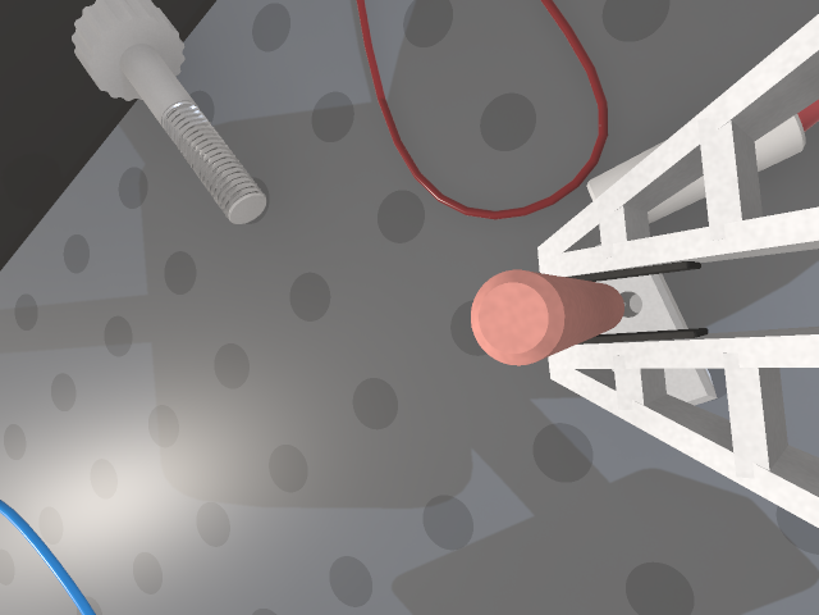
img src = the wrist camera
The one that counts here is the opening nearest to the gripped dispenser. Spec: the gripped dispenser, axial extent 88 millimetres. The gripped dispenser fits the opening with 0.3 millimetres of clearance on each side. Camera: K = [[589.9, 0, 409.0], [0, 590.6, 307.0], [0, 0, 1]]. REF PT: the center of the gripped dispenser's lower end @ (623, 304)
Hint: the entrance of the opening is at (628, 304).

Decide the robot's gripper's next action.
It's lined up and straight, so push it straight in.
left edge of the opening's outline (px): (614, 304)
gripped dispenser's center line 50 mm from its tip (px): (587, 308)
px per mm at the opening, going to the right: 4.7
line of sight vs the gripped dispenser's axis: 5°
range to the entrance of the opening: 14.2 cm
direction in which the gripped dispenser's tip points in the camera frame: [0.42, -0.02, 0.91]
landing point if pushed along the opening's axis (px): (627, 304)
